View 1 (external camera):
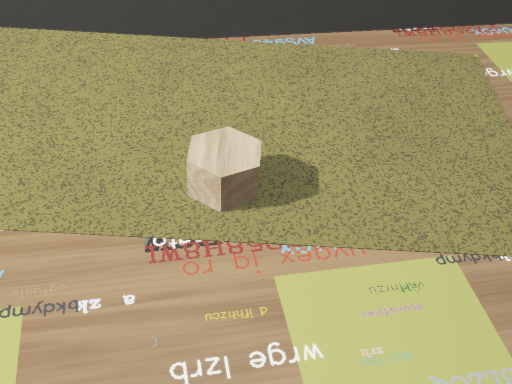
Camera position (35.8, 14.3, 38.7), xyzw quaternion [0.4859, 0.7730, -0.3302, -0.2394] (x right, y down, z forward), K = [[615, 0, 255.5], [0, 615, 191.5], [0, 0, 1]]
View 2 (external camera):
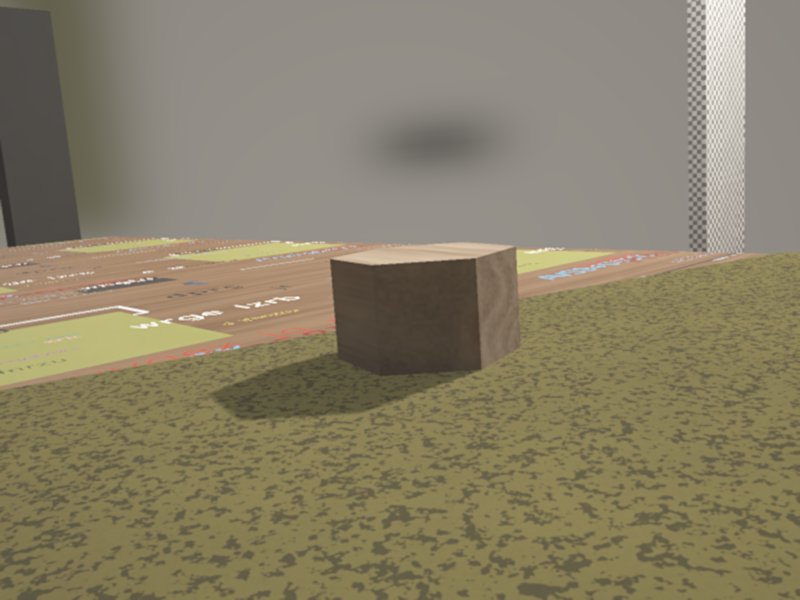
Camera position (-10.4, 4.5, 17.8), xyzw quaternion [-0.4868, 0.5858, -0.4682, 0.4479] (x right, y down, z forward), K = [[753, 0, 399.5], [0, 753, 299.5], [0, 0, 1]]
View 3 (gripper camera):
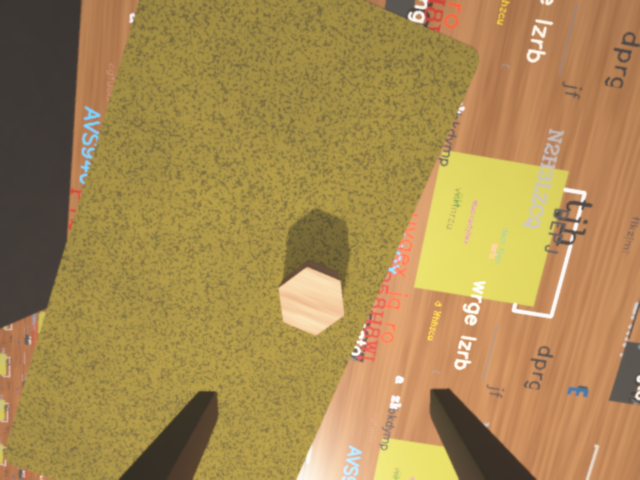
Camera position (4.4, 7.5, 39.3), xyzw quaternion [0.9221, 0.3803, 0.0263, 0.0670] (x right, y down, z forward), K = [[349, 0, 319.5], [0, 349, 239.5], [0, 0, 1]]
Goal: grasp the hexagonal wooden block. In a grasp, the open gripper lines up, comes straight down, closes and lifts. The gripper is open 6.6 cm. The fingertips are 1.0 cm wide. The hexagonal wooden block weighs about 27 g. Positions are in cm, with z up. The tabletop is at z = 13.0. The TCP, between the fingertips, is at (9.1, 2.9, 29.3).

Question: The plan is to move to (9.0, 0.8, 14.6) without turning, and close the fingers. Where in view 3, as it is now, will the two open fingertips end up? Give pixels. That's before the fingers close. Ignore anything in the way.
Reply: (255, 299) and (345, 297)

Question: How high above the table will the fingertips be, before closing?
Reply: 1.6 cm

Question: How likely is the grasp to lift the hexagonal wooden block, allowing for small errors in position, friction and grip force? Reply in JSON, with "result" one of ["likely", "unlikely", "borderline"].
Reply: {"result": "likely"}

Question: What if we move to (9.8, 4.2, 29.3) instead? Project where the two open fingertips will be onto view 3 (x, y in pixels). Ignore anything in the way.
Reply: (261, 391) and (475, 388)

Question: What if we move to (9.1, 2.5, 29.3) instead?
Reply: (209, 411) and (420, 409)

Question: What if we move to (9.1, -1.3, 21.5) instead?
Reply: (208, 366) and (329, 365)

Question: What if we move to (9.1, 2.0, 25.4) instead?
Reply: (230, 361) and (385, 359)
